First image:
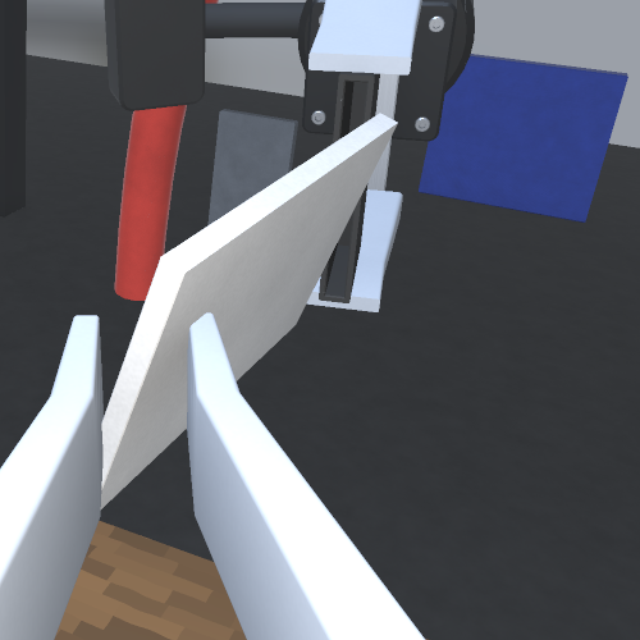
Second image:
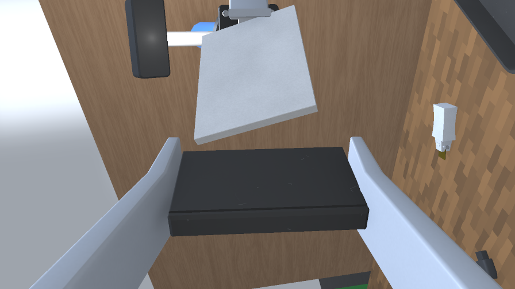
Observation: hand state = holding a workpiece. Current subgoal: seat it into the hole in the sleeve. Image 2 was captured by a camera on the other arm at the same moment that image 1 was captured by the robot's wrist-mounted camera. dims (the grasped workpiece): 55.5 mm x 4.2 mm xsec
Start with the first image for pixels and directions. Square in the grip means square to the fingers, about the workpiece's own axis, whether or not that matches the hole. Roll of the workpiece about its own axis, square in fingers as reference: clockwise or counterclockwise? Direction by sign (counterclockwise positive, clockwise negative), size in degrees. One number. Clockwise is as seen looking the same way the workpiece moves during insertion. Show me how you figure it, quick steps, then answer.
Across its leading end, its midline runs from (326, 222) to (342, 232)
Square in the fingers, that would run from (325, 225) to (343, 229)
So it's rolled about 20° clockwise
Final answer: -20
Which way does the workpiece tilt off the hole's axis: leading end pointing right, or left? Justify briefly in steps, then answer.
Leading end at (334, 227)
50 mm back along its center line: (223, 319)
If it were straight, that would be at (305, 338)
The difference has a component of 84.4 px left
At about 5.67 px/mm, that's 84.4 / 5.67 = 14.9 mm
Its tail end leans asin(14.9 / 50) = 17° that way, so its leading end points right
Final answer: right
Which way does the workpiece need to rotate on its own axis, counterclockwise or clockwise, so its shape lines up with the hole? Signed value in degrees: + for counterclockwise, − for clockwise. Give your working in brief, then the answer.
Across its leading end, its midline runs from (326, 222) to (342, 232)
Matched to the hole, that would run from (325, 225) to (343, 229)
So it's rolled about 20° clockwise
Final answer: 20
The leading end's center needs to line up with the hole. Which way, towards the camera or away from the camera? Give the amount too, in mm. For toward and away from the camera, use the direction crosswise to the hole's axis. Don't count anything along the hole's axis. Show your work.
The first image: leading end at (334, 227), hole at (344, 196)
The second image: leading end at (254, 126), hole at (263, 158)
Let g be the gap along the axis, d the offset away from the first image's camera, and s the offset to the right in the first image
s ≈ -0.4 mm
In the first image it looks 7.2 mm out along the axis: 0.36 g + 0.93 d = 7.2
In the second image it looks 14.2 mm out along the axis: 0.54 g + 0.06 d - 0.84 s = 14.2
Solving: g = 25.9 mm, d = -2.3 mm
Final answer: away, 2.3 mm
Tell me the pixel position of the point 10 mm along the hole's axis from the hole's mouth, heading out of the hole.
(340, 211)
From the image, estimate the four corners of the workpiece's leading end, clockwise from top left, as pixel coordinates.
(380, 112), (398, 122), (295, 324), (281, 315)
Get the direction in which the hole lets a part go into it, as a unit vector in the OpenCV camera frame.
[0.29, -0.47, 0.83]
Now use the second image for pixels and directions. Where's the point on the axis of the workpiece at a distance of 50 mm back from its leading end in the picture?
(250, 57)
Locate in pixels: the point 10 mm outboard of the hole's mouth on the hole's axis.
(262, 144)
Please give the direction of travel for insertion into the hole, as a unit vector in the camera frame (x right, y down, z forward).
[0.05, 0.50, -0.86]
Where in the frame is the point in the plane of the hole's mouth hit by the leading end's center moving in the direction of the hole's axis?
(256, 158)
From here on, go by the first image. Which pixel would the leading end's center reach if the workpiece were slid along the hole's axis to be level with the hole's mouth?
(345, 186)
